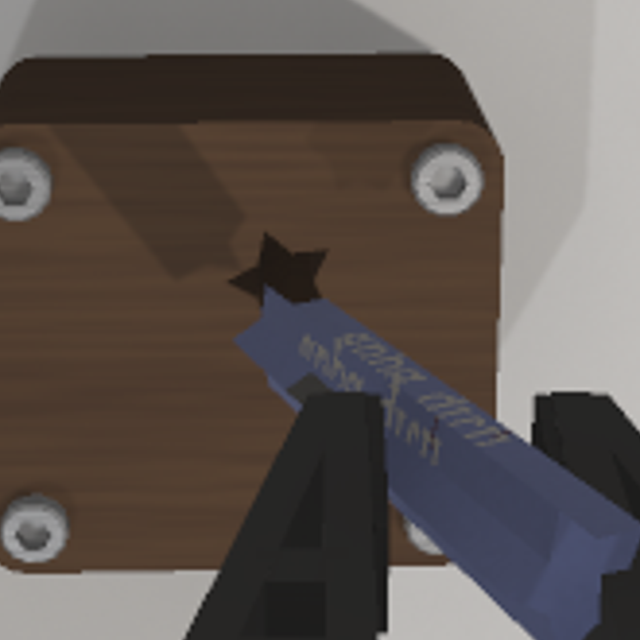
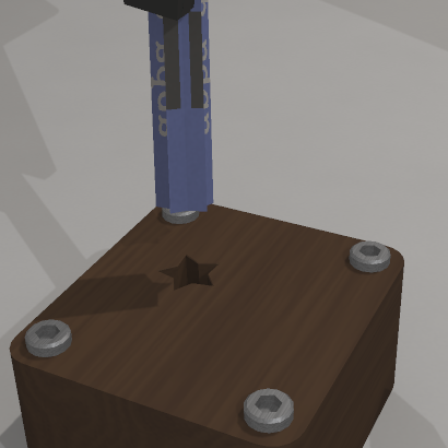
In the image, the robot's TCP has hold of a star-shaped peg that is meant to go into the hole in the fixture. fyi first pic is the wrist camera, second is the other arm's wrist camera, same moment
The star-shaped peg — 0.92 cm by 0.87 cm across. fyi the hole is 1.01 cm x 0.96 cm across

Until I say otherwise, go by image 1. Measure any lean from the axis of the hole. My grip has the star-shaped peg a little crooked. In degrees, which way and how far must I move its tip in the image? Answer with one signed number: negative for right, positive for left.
-16.3°
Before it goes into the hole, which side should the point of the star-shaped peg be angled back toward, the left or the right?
It should be angled back toward the right.
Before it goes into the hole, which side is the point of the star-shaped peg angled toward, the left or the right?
It's angled toward the left.
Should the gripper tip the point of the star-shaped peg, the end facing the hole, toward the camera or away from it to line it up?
Toward the camera
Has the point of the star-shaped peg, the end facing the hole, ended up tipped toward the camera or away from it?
Away from it
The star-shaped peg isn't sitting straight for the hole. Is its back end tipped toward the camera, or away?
Toward
